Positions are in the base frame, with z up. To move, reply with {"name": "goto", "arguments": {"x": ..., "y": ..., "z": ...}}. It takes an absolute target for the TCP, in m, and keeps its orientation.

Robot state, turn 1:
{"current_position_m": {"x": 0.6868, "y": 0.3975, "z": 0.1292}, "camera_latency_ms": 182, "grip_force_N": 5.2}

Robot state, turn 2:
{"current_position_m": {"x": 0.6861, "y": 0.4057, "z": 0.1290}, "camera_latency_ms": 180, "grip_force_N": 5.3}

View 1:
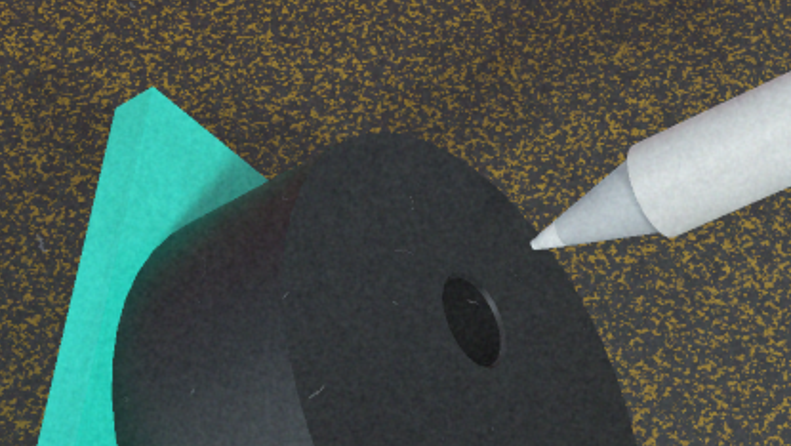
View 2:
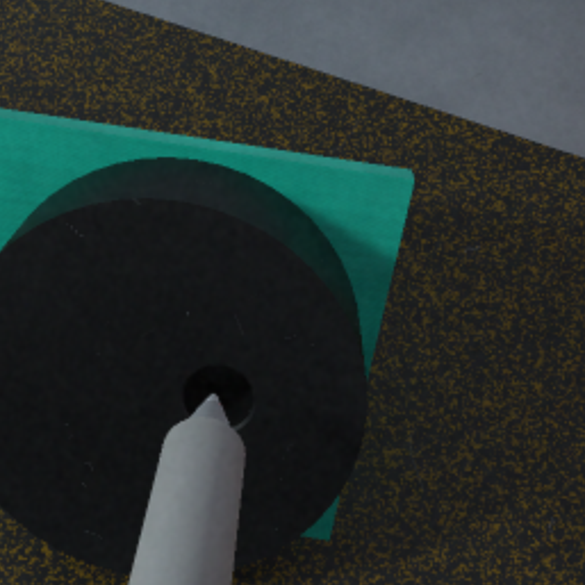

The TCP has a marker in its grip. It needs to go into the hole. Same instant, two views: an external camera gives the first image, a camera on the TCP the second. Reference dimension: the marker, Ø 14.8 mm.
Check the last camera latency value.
180 ms
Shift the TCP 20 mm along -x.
{"name": "goto", "arguments": {"x": 0.6661, "y": 0.4057, "z": 0.1290}}
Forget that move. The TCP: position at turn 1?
{"x": 0.6868, "y": 0.3975, "z": 0.1292}
